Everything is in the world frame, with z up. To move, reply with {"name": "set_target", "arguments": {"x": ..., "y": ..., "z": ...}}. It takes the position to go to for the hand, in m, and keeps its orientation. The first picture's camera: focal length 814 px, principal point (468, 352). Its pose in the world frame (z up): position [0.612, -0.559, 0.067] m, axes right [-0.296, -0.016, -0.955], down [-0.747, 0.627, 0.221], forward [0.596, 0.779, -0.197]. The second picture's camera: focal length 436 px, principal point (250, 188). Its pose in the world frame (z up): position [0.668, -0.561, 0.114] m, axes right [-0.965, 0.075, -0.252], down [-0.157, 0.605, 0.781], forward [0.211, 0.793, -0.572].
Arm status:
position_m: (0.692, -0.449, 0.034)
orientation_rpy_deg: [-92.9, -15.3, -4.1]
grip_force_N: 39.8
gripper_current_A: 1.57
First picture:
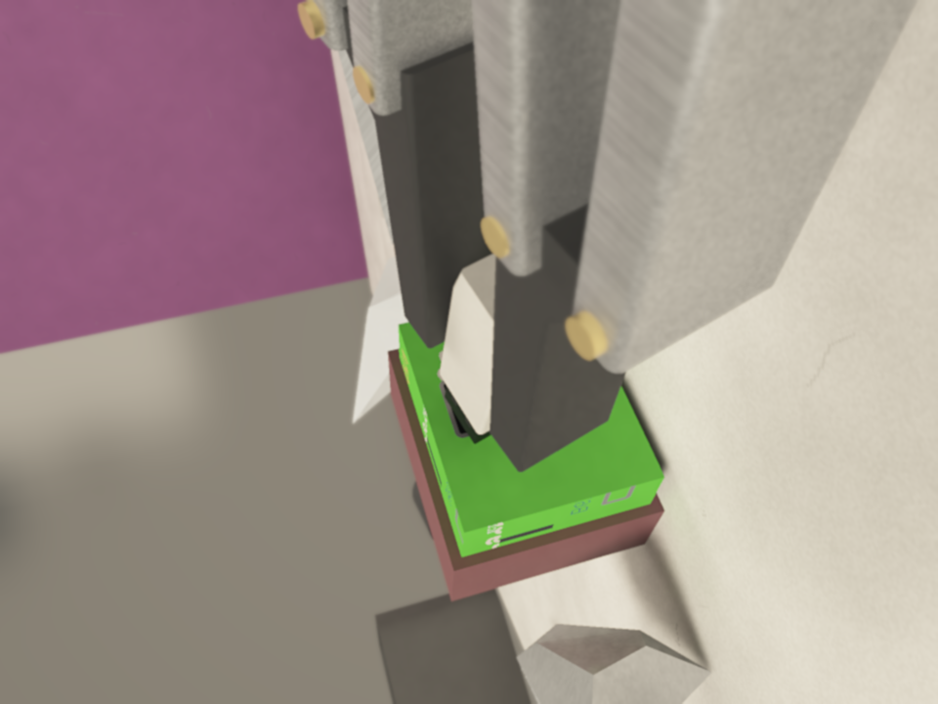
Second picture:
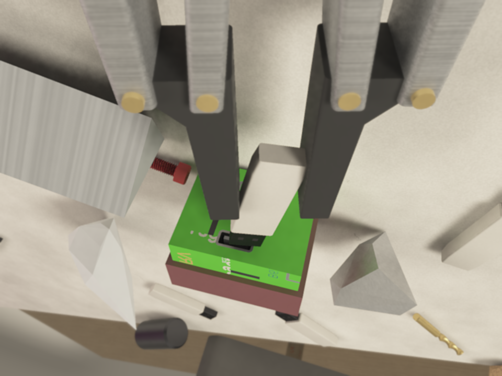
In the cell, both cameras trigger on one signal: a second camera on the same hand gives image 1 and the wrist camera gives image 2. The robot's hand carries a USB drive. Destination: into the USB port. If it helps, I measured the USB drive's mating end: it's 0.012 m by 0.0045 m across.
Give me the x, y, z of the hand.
(0.692, -0.449, 0.034)
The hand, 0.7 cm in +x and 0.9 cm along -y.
{"name": "set_target", "arguments": {"x": 0.699, "y": -0.458, "z": 0.034}}
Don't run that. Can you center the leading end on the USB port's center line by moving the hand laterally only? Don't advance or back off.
{"name": "set_target", "arguments": {"x": 0.696, "y": -0.449, "z": 0.034}}
